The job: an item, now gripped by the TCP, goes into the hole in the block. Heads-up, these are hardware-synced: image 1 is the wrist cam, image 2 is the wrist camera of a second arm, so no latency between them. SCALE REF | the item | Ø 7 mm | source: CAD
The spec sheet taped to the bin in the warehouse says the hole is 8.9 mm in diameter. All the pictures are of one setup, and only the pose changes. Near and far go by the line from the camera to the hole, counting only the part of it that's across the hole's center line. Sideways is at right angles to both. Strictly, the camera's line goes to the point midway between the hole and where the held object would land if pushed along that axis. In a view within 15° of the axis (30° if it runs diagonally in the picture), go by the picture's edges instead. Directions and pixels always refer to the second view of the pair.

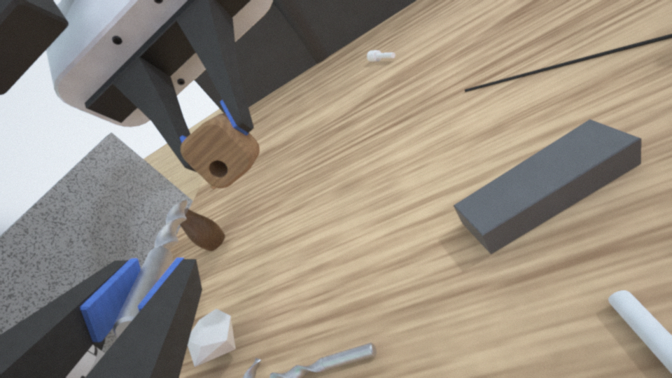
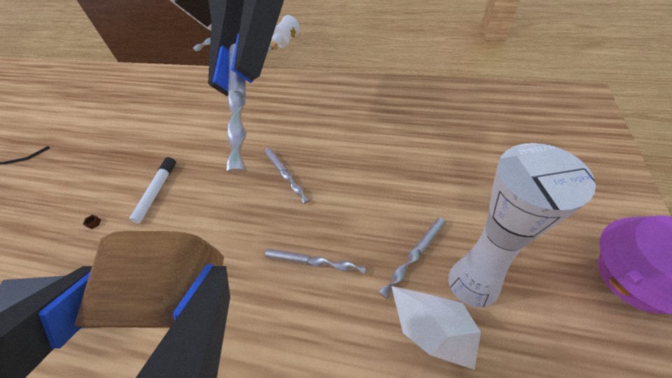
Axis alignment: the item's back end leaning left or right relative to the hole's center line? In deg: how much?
left, 5°
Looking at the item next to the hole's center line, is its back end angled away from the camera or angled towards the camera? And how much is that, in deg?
away, 10°
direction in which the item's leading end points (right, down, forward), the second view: [0.16, 0.84, -0.52]

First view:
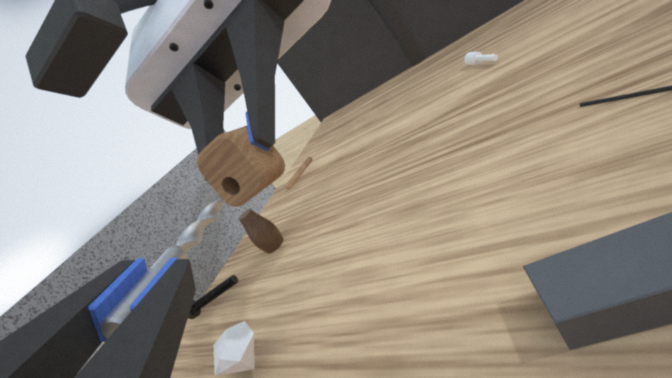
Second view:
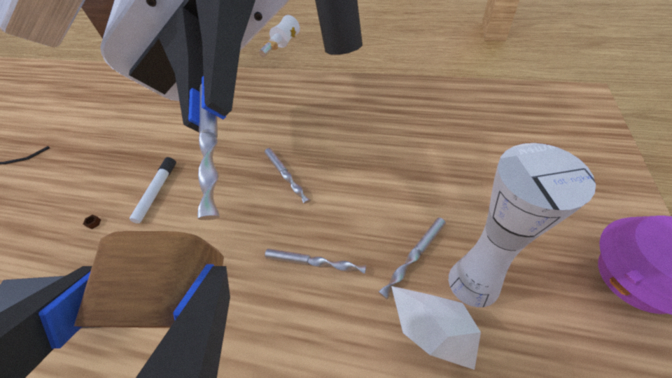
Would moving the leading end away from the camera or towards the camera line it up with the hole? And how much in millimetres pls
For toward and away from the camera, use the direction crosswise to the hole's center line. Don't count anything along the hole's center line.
towards, 2.4 mm
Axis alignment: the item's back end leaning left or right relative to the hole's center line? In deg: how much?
left, 8°
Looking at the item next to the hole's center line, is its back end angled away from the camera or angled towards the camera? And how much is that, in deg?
away, 14°
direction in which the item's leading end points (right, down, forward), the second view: [0.22, 0.81, -0.54]

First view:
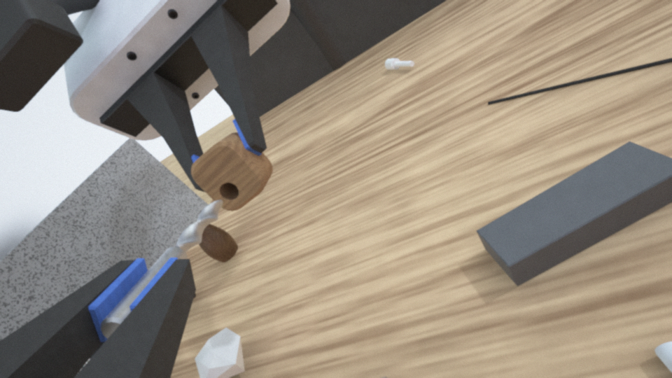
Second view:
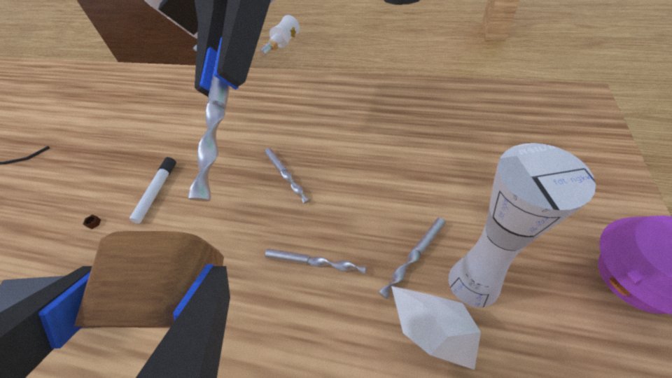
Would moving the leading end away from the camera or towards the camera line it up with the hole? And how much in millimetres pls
0.0 mm
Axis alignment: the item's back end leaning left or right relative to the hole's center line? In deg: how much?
0°
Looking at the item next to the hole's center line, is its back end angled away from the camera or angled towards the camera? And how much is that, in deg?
0°
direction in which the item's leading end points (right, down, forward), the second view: [0.00, 0.91, -0.41]

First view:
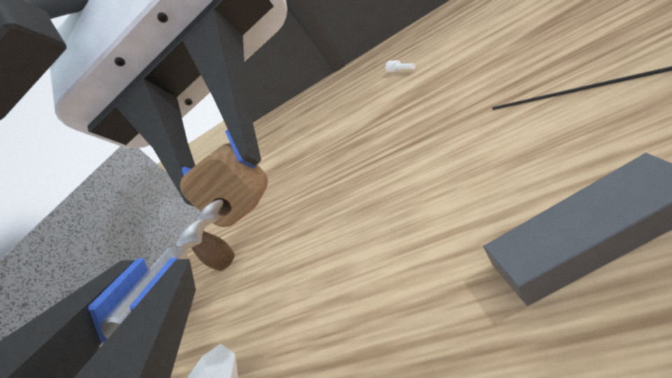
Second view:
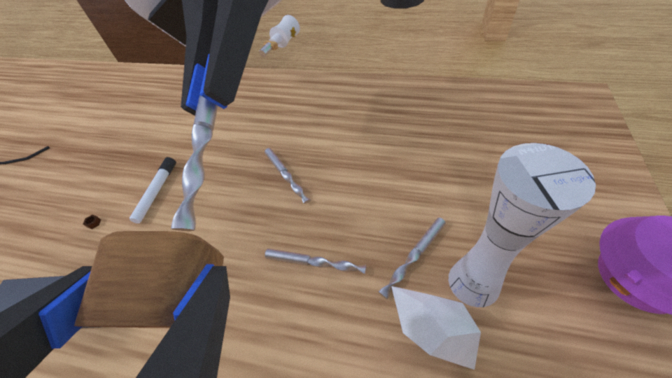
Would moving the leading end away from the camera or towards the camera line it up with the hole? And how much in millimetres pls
away, 0.8 mm
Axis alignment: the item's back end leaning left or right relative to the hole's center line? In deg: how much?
0°
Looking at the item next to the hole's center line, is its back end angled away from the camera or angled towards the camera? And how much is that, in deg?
0°
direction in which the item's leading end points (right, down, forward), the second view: [0.00, 0.91, -0.41]
